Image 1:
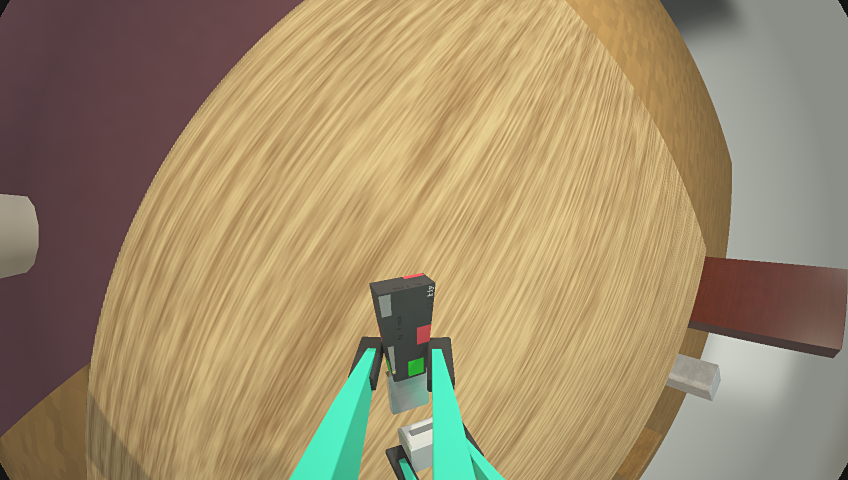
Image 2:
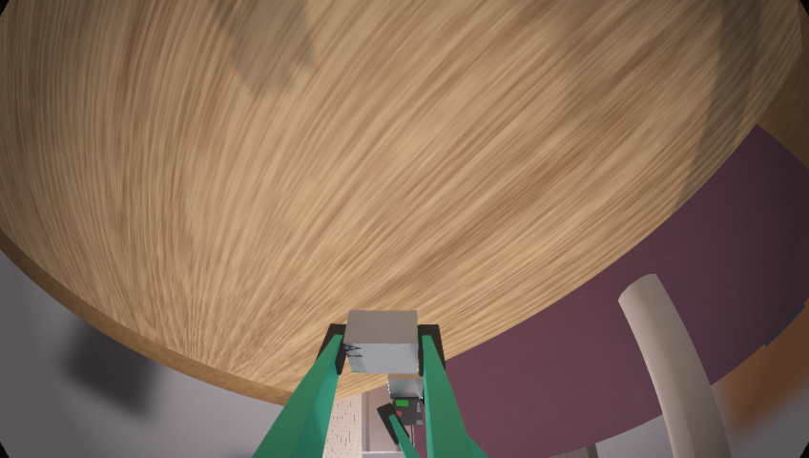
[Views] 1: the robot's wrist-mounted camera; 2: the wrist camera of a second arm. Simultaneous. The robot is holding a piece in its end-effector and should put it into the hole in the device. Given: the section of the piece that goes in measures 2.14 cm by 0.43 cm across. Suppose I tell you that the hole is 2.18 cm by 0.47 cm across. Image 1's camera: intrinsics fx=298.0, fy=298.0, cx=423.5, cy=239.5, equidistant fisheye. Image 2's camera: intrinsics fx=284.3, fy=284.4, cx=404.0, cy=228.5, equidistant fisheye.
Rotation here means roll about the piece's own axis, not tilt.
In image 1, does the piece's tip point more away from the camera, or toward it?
away
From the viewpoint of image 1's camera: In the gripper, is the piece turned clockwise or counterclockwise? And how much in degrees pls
counterclockwise, 27 deg
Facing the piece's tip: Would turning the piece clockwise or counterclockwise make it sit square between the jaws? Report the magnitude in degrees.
counterclockwise, 27 deg
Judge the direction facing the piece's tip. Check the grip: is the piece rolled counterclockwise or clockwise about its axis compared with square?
clockwise
